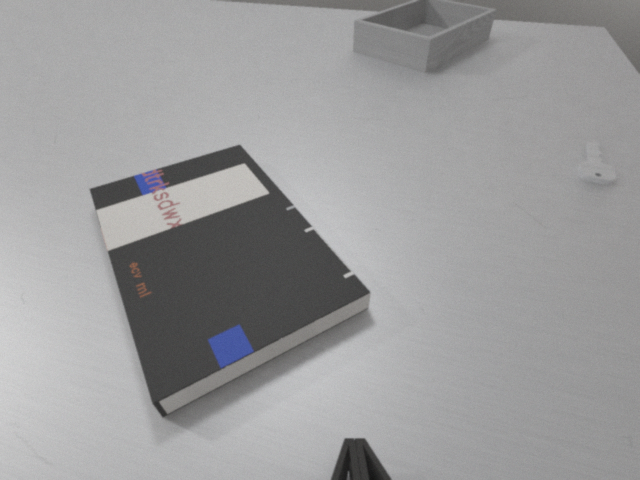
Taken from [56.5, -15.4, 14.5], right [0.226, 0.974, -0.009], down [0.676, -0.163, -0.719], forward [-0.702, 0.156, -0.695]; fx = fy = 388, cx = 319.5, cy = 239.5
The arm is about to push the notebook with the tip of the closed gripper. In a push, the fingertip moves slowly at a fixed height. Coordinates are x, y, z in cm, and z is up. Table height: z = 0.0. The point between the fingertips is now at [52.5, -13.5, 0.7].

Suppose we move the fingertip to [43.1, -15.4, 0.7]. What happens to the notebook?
It slides, and turns counterclockwise by about 10° (seen from above).

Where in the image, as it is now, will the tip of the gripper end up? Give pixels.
[262, 257]

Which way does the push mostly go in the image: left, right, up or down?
up

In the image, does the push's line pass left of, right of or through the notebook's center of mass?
Right of it
